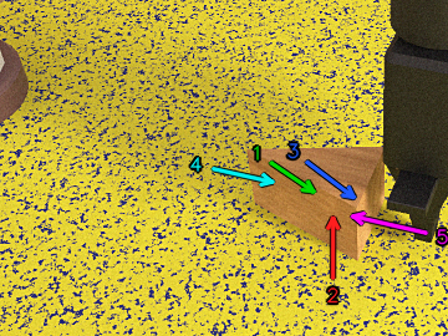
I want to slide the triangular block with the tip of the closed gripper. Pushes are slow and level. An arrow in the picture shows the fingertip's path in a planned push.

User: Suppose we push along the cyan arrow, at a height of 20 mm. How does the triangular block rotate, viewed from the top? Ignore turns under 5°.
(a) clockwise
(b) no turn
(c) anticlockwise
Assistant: b
